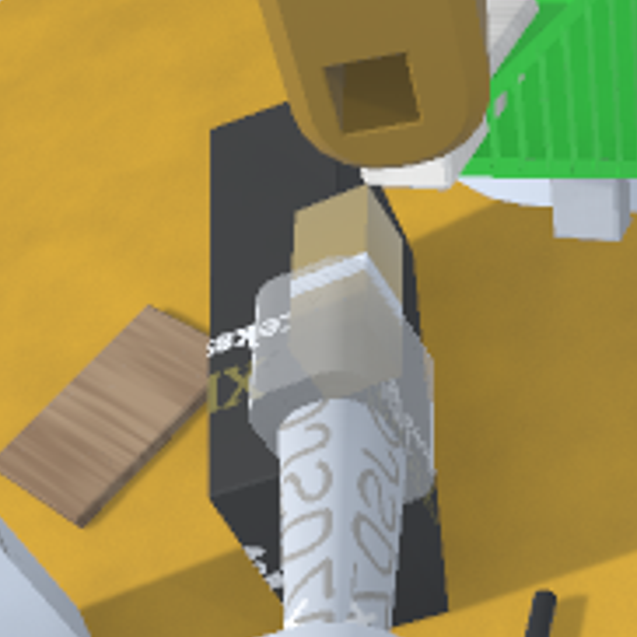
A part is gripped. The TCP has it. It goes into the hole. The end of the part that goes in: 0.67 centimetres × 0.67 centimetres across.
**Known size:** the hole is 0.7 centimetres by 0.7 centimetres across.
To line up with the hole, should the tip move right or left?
right

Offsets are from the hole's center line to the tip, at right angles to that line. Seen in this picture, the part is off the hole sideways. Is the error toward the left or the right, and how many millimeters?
Toward the left, 1.6 mm

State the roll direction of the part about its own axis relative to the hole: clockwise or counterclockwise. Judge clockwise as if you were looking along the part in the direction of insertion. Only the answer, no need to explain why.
counterclockwise

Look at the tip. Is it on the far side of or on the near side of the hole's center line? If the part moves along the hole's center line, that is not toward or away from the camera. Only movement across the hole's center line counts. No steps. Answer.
far side

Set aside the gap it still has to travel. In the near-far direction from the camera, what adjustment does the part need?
Move it nearer the camera.

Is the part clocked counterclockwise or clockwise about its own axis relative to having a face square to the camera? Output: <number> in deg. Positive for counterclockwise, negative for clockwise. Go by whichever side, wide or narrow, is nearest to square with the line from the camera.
29
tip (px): (349, 224)
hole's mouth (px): (372, 96)
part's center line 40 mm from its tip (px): (338, 604)
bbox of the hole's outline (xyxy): [323, 54, 421, 136]
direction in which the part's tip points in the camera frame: [0.03, -0.80, 0.60]
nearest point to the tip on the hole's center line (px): (370, 176)
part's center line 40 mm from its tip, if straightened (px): (336, 604)
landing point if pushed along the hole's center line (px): (352, 144)
